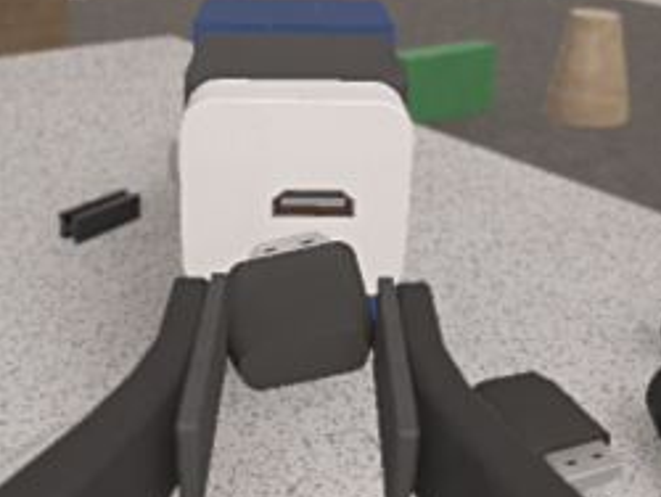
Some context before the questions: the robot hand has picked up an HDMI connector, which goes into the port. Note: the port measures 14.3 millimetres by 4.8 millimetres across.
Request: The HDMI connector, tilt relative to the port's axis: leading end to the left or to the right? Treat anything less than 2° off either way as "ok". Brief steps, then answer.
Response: Leading end at [289, 248]
30 mm back along its center line: [300, 334]
If it were straight, that would be at [289, 335]
The difference has a component of 10.9 px to the right
At about 7.17 px/mm, that's 10.9 / 7.17 = 1.5 mm
Its tail end leans asin(1.5 / 30) = 3° that way, so its leading end points to the left
Final answer: Left
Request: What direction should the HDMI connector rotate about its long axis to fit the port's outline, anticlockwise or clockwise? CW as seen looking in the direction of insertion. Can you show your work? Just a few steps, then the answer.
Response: Across its leading end, its midline runs from [248, 256] to [330, 239]
Matched to the port, that would run from [247, 248] to [330, 247]
So it's rolled about 13° anticlockwise
Final answer: Clockwise
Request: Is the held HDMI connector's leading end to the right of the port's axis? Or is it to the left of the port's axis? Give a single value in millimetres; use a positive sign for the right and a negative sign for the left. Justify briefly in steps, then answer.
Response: Leading end at [289, 248], port at [313, 203]
Gap along the axis ≈ 12.3 mm
Pushed straight in, it lands at [289, 219]
Its miss has a component of 24.8 px to the left
Scale that way ≈ 5.58 px/mm
Offset = 24.8 / 5.58 = 4.4 mm
Final answer: -4.4
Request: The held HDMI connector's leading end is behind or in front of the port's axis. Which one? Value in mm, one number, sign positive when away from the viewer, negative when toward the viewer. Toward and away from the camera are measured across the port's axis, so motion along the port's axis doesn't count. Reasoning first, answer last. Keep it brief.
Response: Leading end at [289, 248], port at [313, 203]
Gap along the axis ≈ 12.3 mm
Pushed straight in, it lands at [289, 219]
Its miss has a component of 15.3 px away from the viewer
Scale that way ≈ 5.15 px/mm
Offset = 15.3 / 5.15 = 3.0 mm
Final answer: 3.0
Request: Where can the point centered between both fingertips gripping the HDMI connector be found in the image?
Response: [301, 319]
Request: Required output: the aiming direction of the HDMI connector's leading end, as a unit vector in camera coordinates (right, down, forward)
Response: [-0.02, -0.25, 0.97]
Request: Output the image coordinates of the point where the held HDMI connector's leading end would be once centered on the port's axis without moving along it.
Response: [315, 230]
